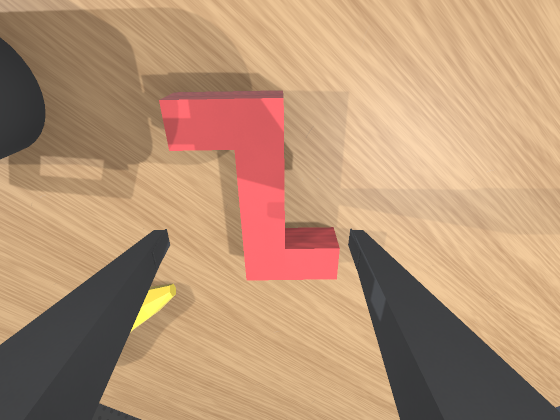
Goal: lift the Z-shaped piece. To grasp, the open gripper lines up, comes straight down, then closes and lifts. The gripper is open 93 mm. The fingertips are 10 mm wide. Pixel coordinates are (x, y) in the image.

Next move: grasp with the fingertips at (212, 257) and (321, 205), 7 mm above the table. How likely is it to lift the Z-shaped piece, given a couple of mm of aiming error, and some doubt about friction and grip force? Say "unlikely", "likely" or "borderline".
likely
